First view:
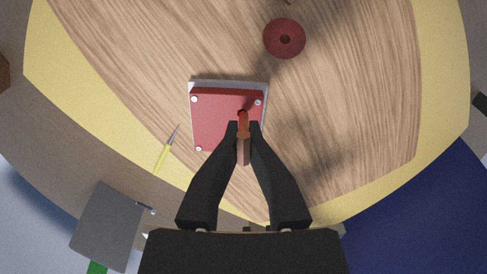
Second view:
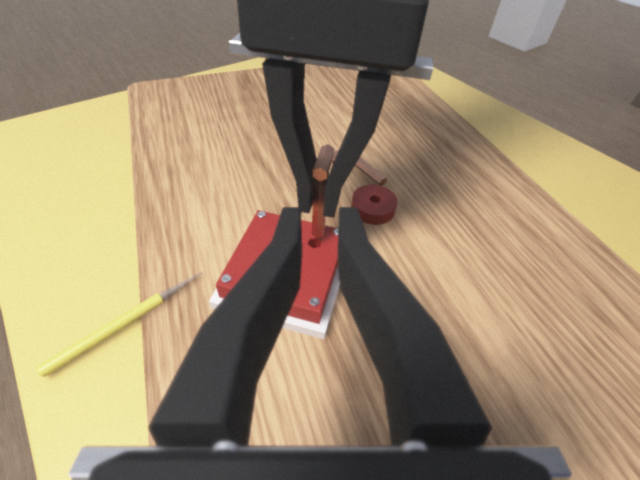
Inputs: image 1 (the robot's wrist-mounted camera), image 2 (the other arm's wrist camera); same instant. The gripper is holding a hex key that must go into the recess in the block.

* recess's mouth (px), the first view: (242, 113)
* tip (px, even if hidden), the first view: (243, 114)
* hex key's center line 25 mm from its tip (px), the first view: (243, 130)
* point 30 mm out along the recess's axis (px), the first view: (241, 131)
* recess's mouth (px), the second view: (315, 242)
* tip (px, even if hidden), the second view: (318, 233)
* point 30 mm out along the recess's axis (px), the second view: (316, 212)
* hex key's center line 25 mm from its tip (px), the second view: (319, 208)
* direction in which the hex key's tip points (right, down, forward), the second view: [-0.04, 0.66, 0.75]
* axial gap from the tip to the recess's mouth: 7.1 mm
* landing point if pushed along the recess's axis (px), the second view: (317, 240)
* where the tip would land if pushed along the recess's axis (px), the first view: (243, 111)
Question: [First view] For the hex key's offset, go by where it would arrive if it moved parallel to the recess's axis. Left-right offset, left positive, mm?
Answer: -1.4 mm
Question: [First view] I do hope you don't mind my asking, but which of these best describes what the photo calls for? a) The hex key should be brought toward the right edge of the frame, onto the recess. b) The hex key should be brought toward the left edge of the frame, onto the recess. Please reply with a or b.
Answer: b
